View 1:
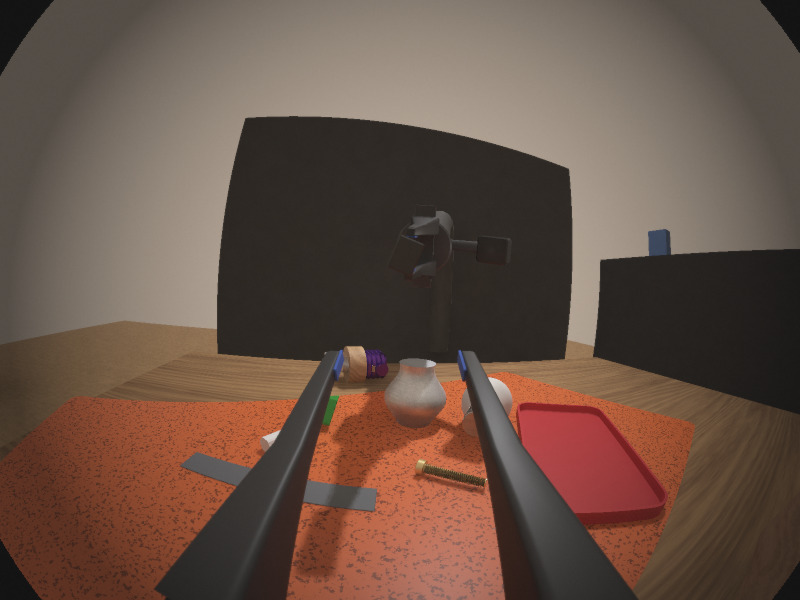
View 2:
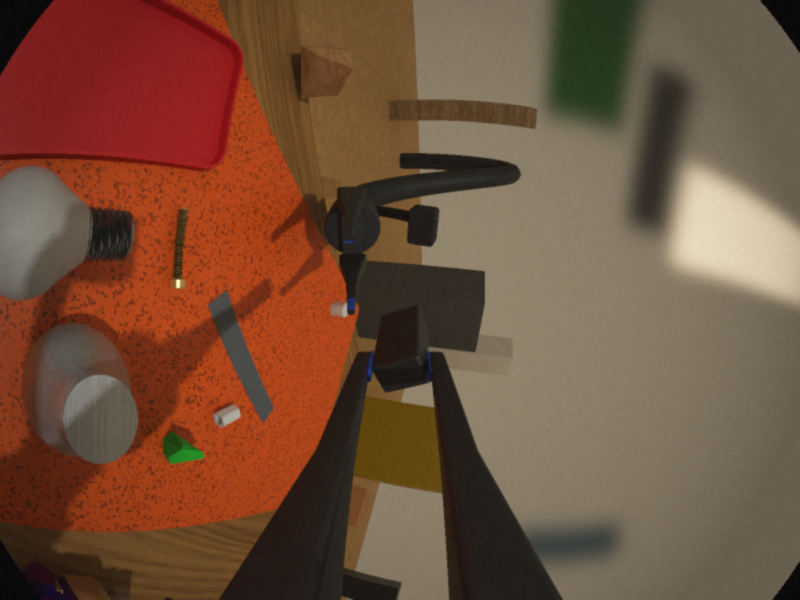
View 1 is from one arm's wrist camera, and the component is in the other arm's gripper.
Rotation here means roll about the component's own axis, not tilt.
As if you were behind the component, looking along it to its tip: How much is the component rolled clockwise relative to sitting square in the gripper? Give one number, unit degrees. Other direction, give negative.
-20
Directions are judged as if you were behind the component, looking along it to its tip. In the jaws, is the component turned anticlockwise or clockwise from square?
anticlockwise
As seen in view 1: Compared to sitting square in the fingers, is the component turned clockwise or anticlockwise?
clockwise
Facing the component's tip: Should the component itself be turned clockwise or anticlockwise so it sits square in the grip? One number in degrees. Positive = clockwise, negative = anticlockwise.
-20
